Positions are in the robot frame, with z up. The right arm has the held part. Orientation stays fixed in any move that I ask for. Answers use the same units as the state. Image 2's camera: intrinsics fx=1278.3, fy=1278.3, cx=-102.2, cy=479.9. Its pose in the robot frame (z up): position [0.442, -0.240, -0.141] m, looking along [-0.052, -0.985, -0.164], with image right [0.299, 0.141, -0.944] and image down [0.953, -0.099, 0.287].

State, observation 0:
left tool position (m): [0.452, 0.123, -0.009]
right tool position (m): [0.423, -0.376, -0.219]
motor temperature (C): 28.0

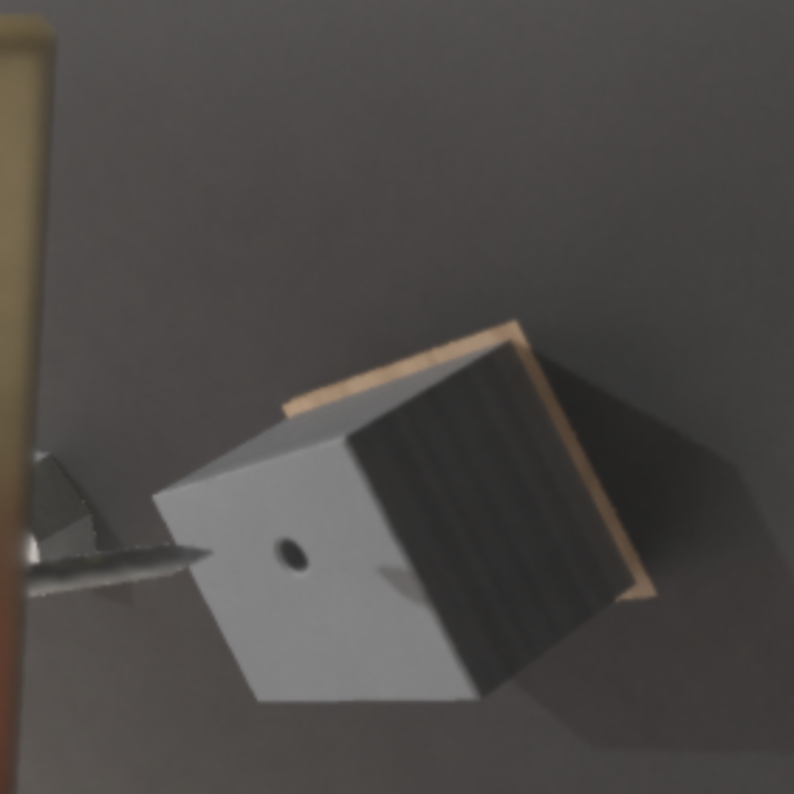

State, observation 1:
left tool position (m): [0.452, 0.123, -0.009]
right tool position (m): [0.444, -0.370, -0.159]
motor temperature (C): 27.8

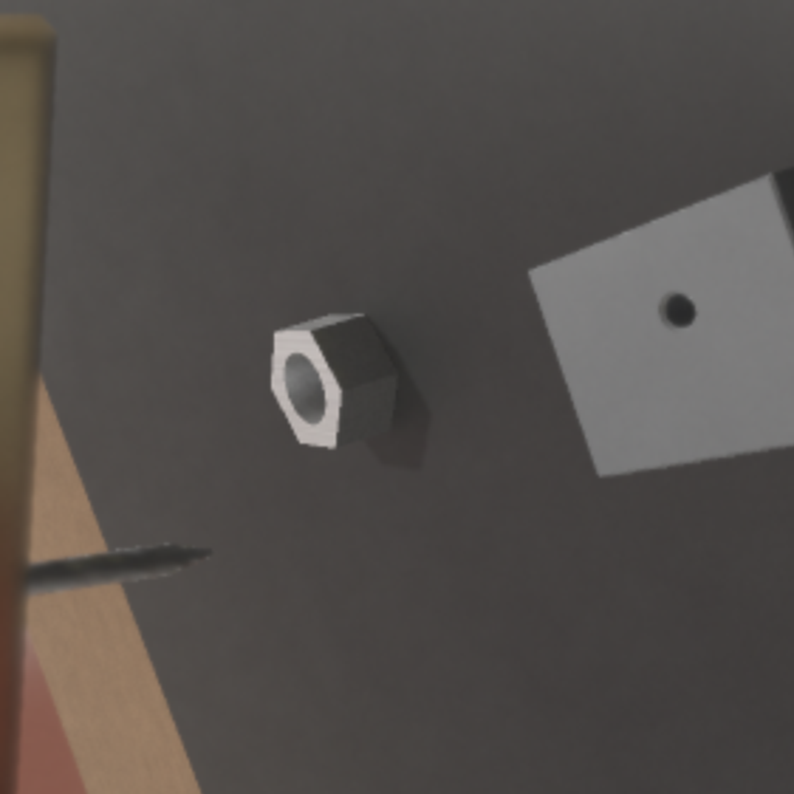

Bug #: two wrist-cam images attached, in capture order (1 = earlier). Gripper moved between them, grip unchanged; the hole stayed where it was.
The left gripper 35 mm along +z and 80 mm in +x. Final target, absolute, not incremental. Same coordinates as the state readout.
[0.532, 0.123, 0.026]
